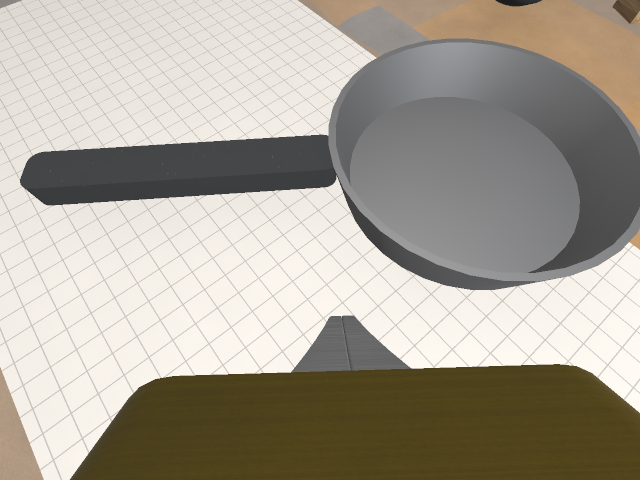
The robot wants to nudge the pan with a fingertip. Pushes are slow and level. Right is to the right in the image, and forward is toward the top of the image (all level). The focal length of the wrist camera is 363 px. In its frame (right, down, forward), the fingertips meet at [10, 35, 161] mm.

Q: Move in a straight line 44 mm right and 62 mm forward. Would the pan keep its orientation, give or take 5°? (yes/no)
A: yes

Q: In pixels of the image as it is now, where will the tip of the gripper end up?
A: [422, 201]

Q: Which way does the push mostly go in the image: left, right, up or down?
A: up

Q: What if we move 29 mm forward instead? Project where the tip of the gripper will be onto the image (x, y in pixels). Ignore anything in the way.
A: [340, 259]
